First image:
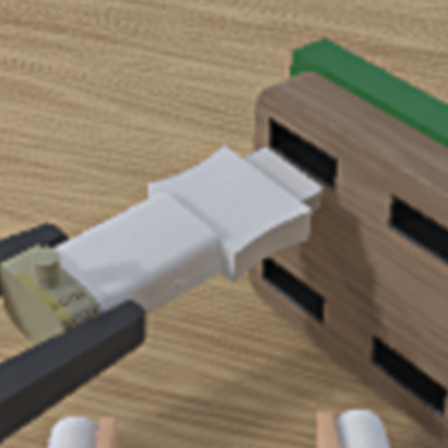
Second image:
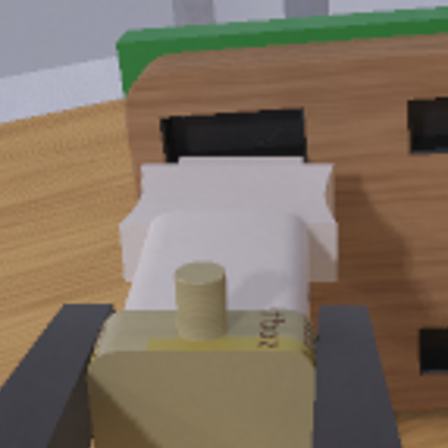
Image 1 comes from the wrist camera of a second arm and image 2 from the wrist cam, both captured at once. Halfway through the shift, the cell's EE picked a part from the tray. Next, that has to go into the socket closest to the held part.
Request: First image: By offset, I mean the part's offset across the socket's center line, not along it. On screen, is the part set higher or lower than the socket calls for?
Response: lower
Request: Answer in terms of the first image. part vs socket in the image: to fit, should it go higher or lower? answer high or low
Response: high
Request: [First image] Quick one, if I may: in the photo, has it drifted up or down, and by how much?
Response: Down, 4.0 mm
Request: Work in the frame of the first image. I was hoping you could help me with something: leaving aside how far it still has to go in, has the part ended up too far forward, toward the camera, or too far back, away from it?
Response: back
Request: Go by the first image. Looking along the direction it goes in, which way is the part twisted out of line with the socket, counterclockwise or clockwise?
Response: It's twisted 4° clockwise out of line.
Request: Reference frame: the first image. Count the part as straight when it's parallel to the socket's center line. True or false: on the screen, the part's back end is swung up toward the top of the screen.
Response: False
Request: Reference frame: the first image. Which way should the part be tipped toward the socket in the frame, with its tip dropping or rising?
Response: dropping
